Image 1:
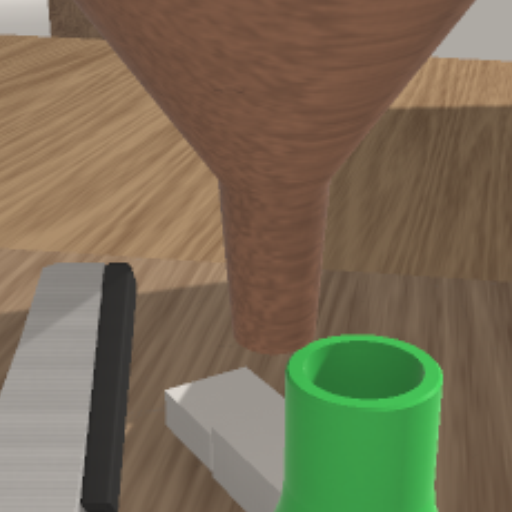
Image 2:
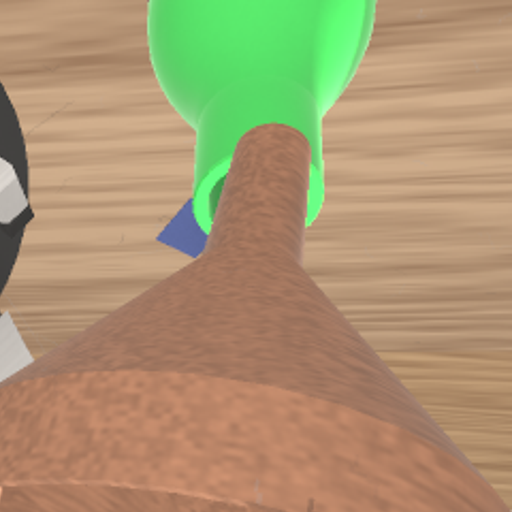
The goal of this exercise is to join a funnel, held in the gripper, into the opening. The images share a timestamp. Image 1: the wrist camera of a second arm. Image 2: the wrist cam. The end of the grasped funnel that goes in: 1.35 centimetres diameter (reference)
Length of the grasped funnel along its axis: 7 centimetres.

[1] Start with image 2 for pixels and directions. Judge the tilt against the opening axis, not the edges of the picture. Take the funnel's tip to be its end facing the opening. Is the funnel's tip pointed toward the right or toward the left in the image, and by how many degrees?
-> Toward the right, 8°
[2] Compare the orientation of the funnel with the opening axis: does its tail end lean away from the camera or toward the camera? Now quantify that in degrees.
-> 0 degrees
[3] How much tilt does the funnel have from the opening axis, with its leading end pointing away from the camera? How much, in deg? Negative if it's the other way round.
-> 0
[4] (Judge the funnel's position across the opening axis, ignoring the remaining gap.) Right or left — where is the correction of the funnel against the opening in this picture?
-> Left
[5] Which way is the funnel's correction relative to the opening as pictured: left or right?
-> Left
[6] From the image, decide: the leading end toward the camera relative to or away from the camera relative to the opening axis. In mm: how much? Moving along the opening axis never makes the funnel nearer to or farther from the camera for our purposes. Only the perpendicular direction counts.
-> toward, 11.8 mm
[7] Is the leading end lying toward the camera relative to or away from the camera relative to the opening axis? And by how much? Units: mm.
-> toward, 11.8 mm
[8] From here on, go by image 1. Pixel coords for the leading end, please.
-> [274, 330]
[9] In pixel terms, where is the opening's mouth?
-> [363, 368]
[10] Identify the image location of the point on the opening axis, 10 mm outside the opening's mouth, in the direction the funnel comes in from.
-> [367, 297]
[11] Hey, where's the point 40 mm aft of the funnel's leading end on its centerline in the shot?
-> [274, 27]
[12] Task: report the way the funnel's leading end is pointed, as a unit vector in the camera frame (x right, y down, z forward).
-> [-0.01, 0.86, 0.51]
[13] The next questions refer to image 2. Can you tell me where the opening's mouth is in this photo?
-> [256, 203]
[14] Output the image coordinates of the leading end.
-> [272, 155]
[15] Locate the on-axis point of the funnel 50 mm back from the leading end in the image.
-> [214, 458]
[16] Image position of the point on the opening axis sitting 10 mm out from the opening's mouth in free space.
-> [256, 250]
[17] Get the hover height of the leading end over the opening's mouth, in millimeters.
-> 3.8 mm
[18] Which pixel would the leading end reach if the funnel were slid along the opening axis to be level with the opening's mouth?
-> [272, 137]
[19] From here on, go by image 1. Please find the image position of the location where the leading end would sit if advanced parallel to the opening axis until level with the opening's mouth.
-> [273, 356]
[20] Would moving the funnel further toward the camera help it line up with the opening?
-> Yes
